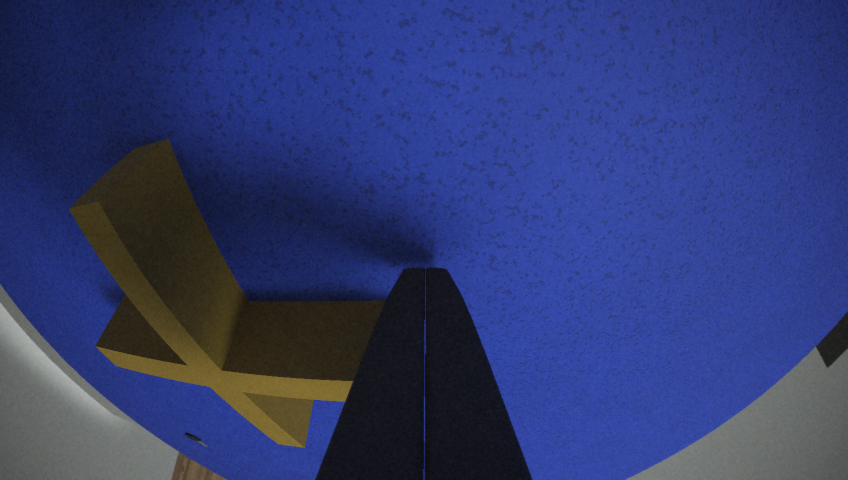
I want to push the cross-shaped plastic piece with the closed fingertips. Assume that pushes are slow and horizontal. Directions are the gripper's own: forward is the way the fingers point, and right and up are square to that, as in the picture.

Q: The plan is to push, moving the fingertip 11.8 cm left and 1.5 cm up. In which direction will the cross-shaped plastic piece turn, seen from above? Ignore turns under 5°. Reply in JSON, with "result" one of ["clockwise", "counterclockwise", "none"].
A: {"result": "counterclockwise"}
